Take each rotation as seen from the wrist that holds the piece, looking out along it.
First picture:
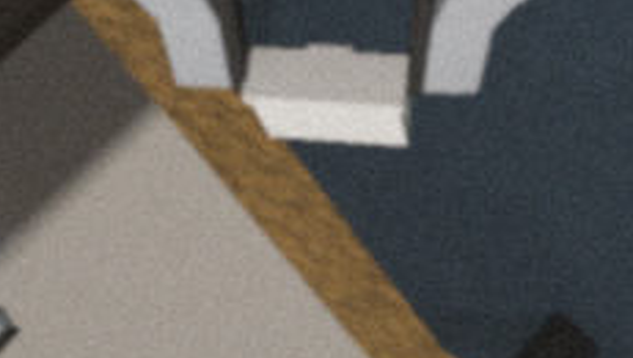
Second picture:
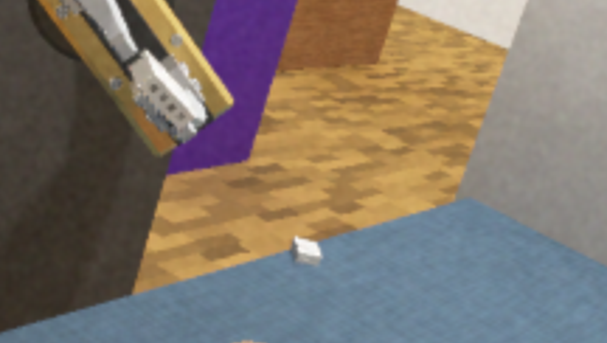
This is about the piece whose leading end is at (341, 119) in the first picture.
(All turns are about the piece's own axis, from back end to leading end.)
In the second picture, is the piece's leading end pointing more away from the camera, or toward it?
Toward

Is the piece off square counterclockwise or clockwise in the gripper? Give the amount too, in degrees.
Clockwise, 5.7 deg

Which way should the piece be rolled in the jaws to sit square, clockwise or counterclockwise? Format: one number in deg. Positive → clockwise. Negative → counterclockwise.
-5.7
